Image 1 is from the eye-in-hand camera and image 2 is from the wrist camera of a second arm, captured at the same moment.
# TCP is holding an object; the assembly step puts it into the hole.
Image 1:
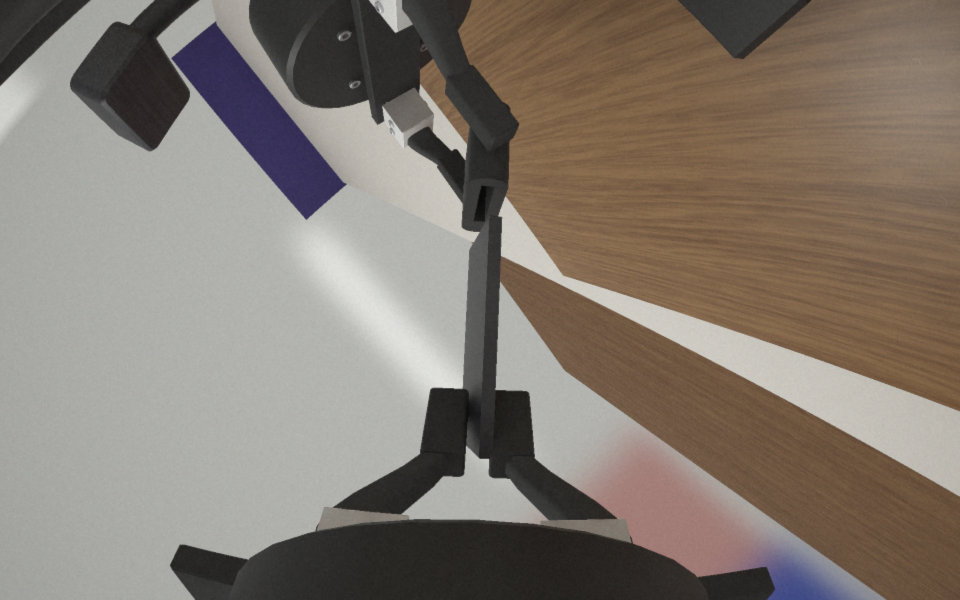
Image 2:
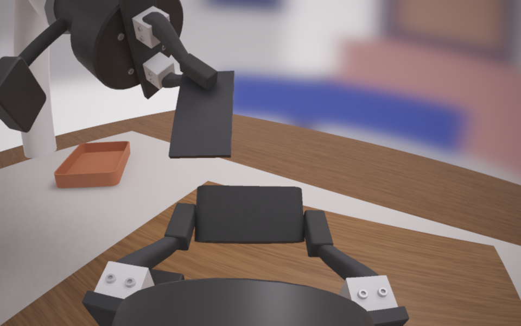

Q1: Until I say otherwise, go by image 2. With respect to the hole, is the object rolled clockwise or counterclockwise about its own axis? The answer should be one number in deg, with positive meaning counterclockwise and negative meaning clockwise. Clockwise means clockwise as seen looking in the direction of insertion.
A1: -5

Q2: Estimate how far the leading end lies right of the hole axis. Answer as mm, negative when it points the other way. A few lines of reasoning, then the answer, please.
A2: Leading end at (199, 157), hole at (242, 189)
Gap along the axis ≈ 16.6 mm
Pushed straight in, it lands at (196, 187)
Its miss has a component of 45.4 px left
Scale that way ≈ 2.0 px/mm
Offset = 45.4 / 2.0 = 22.7 mm
Final answer: -22.7

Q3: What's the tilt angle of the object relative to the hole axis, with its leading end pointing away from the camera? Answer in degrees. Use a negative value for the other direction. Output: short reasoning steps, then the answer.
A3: Leading end at (199, 157)
30 mm back along its center line: (203, 109)
If it were straight, that would be at (203, 109)
The difference has a component of 0.0 px farther from the camera
At about 0.98 px/mm, that's 0.0 / 0.98 = 0.0 mm
Its rear end leans asin(0.0 / 30) = 0° that way
Final answer: 0

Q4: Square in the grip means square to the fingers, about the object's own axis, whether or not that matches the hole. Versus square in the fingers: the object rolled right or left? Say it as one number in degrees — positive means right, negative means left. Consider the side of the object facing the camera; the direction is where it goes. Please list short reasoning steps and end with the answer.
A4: Across its leading end, its midline runs from (169, 157) to (230, 156)
Square in the fingers, that would run from (168, 155) to (230, 158)
So it's rolled about 10° left
Final answer: -10

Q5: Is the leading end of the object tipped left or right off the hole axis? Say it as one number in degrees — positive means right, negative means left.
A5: 0

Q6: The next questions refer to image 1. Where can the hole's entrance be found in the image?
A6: (483, 205)

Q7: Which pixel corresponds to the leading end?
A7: (483, 234)

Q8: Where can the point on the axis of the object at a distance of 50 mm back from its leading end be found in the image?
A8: (475, 420)

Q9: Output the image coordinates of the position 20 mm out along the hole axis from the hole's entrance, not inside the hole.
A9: (480, 265)

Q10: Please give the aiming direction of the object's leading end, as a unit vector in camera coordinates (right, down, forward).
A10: [0.04, -0.99, 0.16]

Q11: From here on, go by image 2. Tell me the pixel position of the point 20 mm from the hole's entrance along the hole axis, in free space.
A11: (242, 153)

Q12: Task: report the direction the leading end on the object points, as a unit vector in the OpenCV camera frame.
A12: [0.01, 0.92, -0.39]

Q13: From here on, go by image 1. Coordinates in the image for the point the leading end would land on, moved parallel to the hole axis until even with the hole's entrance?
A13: (486, 178)
